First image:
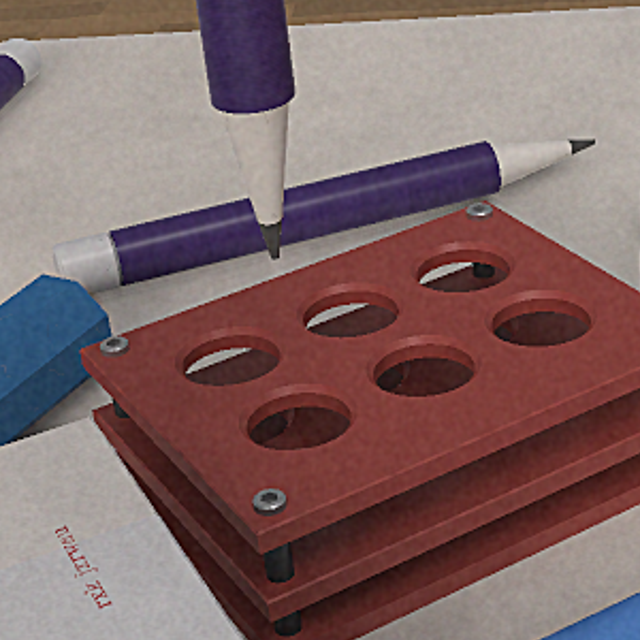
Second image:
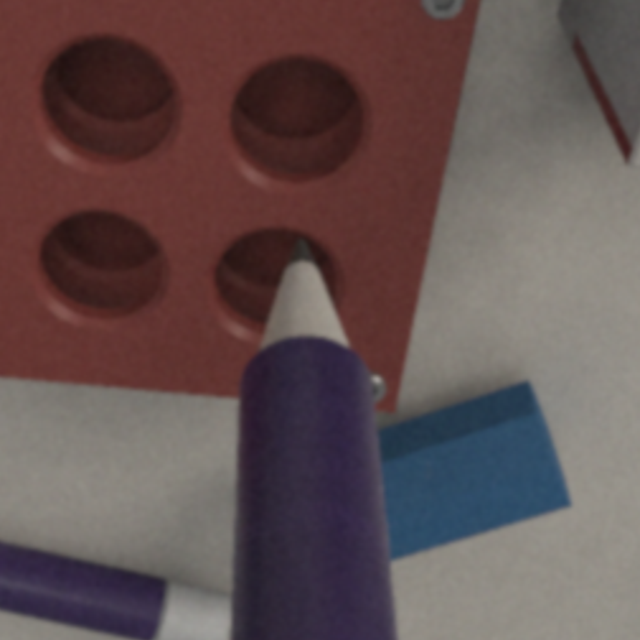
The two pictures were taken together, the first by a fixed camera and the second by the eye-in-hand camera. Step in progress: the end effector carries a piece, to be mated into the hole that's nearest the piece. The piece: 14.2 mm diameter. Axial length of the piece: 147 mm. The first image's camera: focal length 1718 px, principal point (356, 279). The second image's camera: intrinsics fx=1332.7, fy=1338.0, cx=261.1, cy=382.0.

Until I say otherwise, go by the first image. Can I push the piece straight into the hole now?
Yes. It's lined up and straight, so push it straight in.
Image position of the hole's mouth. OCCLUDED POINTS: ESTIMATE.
(298, 415)
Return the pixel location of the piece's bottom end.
(275, 257)
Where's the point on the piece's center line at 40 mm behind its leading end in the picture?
(245, 43)
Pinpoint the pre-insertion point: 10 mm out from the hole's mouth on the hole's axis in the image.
(291, 369)
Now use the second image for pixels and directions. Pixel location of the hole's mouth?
(296, 126)
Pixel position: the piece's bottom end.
(300, 244)
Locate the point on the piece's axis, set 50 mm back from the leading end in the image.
(309, 513)
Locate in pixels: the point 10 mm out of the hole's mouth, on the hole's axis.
(297, 157)
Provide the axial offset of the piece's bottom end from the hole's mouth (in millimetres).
33.0 mm
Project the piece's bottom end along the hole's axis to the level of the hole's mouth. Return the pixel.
(296, 129)
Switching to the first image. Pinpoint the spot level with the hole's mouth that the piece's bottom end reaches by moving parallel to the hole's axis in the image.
(296, 415)
